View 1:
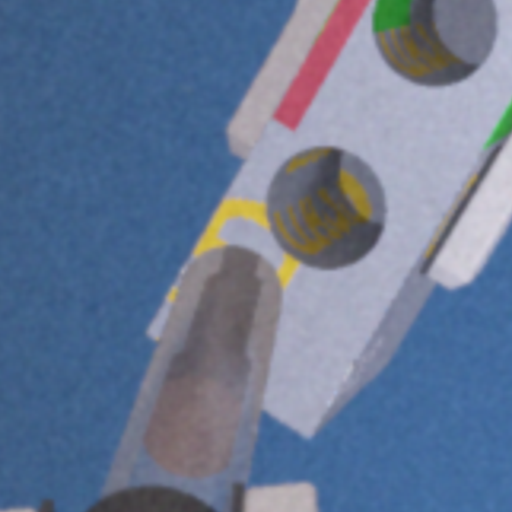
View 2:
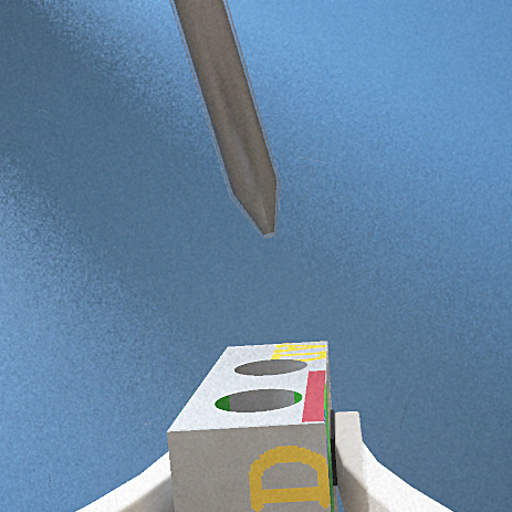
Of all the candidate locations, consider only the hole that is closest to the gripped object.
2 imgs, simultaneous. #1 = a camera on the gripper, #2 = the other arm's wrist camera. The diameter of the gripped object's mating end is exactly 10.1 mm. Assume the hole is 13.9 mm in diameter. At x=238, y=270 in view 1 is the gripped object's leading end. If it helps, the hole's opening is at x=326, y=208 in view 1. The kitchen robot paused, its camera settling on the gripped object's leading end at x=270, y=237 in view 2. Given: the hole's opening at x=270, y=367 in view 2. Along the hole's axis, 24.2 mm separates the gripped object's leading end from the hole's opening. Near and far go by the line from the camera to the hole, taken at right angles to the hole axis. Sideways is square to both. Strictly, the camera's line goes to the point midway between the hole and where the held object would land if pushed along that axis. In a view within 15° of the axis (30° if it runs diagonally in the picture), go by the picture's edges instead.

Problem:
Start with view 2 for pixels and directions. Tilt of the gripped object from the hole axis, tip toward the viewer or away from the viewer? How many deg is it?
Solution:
1° toward

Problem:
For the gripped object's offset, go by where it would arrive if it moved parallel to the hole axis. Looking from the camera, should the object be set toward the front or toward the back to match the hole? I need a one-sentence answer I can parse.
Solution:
It should be set toward the front.
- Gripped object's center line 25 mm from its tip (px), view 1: x=217, y=344
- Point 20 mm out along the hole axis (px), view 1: x=281, y=232
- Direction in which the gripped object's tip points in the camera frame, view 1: [0.03, -0.24, 0.97]
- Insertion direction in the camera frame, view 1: [0.22, -0.12, 0.97]
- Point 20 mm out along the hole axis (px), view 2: x=263, y=261
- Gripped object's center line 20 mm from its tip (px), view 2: x=238, y=133
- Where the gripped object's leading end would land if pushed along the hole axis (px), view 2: x=279, y=361
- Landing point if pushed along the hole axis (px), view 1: x=296, y=237

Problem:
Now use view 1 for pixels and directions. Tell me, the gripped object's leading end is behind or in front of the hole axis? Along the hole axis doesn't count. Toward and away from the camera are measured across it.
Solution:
Behind

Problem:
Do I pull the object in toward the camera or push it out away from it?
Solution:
Pull it in toward the camera, 4.7 mm.

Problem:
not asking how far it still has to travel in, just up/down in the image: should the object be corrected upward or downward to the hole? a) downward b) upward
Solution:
b

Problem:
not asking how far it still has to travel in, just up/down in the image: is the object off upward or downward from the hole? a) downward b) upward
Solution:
a
